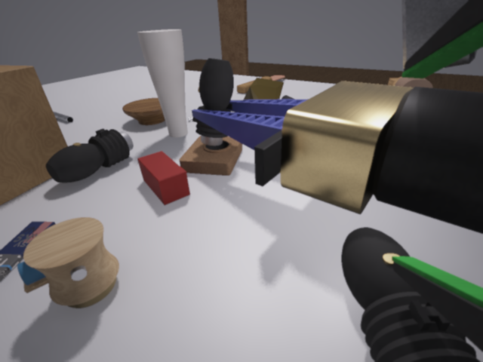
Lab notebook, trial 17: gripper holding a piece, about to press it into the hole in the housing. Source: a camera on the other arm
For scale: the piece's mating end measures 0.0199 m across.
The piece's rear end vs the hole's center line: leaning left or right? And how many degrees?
Right, 11.1°

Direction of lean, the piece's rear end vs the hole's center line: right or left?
Right

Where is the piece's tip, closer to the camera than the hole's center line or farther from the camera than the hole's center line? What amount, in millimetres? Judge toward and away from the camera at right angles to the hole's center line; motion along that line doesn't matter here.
Can't tell exactly from this view: probably between 4.0 mm closer and 6.0 mm farther. I'd look again from closer, or from another side.

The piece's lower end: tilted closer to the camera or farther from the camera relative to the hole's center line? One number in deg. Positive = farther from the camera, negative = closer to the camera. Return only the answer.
-4.5

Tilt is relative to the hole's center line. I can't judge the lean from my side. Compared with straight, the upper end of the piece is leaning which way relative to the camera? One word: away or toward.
away
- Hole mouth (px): x=217, y=144
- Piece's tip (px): x=211, y=142
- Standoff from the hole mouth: 2.1 mm
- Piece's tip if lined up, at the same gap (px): x=217, y=142
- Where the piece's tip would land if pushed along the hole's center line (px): x=211, y=144
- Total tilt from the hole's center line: 12.0°
